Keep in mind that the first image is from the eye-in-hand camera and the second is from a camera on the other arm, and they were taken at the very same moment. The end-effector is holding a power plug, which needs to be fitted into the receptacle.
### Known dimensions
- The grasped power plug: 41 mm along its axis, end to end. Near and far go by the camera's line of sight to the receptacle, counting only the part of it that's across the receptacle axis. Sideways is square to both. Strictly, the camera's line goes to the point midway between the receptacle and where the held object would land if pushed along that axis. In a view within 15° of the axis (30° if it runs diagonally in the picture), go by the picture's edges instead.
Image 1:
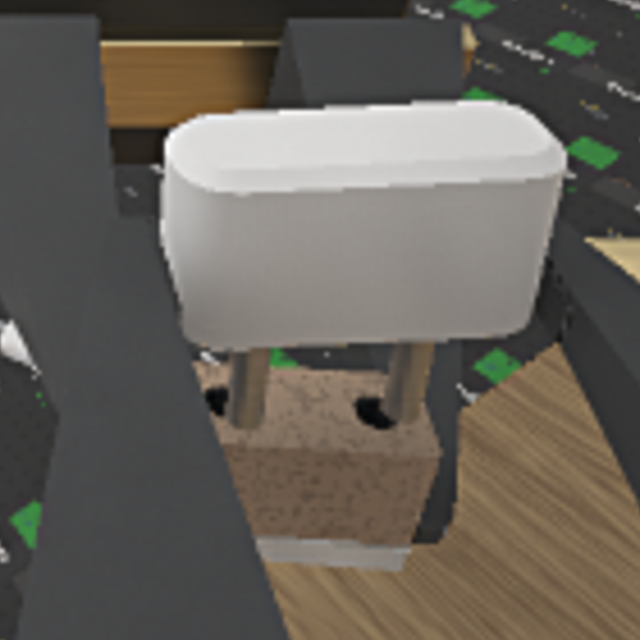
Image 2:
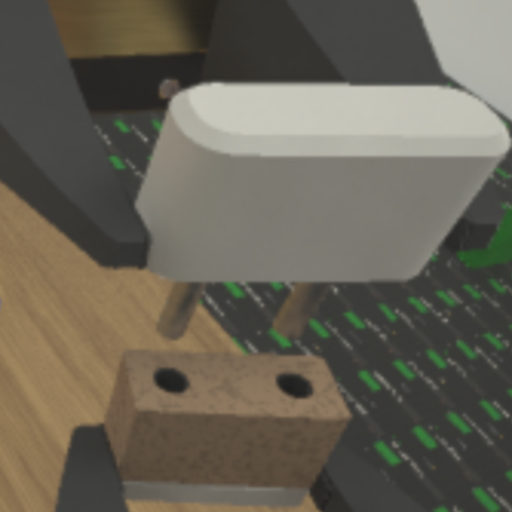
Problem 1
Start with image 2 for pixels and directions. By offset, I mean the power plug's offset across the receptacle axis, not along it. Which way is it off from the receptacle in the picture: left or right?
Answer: Left

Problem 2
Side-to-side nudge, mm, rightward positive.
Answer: 3 mm

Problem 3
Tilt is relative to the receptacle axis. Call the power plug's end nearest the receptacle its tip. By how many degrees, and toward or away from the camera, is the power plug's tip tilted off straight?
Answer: 2.7 degrees, away from the camera.

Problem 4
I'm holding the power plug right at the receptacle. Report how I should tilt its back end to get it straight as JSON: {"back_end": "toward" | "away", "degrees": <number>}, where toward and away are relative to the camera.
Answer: {"back_end": "away", "degrees": 2.7}

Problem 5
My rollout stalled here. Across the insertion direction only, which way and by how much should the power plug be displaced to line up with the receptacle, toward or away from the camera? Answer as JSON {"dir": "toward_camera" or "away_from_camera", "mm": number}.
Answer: {"dir": "toward_camera", "mm": 5}

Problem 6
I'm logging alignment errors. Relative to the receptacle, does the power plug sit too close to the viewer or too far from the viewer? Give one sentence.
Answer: It sits too far from the viewer.

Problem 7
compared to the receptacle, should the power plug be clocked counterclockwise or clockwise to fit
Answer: clockwise

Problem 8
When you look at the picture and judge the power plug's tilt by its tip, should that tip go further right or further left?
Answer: The tip should go further right.
